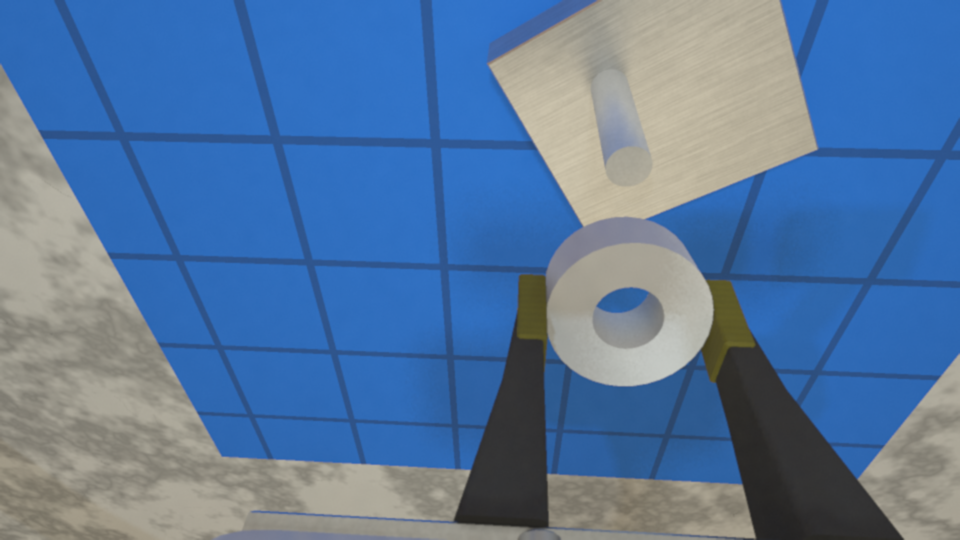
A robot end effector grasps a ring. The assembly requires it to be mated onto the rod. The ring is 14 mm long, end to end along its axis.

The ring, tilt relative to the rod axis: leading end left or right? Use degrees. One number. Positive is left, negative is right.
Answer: +4
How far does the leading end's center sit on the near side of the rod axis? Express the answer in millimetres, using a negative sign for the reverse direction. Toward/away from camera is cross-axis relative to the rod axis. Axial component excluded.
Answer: -7.5
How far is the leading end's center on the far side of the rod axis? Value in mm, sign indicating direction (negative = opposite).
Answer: +7.5
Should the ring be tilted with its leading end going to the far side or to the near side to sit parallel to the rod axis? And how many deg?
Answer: near side, 16°
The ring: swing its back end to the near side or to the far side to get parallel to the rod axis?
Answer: far side
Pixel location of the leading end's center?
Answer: (618, 285)
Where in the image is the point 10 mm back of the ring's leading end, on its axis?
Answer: (625, 309)
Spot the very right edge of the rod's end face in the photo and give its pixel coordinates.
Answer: (652, 161)
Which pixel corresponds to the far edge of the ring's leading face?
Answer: (632, 345)
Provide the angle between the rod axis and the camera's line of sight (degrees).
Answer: 32°
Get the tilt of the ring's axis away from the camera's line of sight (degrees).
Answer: 27°
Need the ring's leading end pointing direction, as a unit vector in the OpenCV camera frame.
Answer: [0.08, -0.43, 0.90]
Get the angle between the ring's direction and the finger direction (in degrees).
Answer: 16°
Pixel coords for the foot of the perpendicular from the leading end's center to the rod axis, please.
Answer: (649, 250)
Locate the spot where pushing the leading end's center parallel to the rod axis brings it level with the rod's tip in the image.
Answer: (603, 200)
